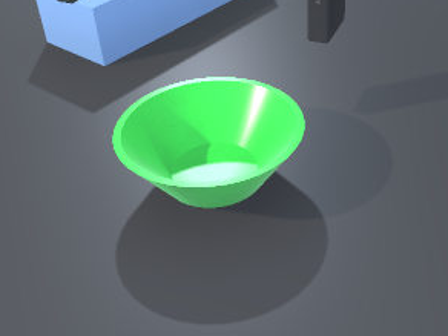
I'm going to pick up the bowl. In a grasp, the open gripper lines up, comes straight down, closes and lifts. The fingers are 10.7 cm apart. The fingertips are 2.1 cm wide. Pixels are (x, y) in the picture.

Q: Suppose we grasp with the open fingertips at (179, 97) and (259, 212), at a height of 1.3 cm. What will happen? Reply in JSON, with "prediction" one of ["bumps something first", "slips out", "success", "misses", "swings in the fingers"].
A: {"prediction": "success"}
